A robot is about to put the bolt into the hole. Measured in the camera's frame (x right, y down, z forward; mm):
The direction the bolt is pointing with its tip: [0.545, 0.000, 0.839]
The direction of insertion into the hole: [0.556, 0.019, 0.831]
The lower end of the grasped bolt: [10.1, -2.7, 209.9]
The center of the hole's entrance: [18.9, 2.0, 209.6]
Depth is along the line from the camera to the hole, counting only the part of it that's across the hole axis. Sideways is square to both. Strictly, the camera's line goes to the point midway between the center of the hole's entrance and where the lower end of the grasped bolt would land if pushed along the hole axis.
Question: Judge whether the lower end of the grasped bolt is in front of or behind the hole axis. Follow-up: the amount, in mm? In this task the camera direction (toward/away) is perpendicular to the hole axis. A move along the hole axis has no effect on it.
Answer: 7.6 mm behind

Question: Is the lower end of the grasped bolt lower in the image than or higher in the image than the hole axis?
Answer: Higher

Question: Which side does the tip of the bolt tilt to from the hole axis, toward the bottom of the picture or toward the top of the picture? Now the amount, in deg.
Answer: 1° up

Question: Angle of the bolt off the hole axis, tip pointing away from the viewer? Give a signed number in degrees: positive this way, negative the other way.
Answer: 1
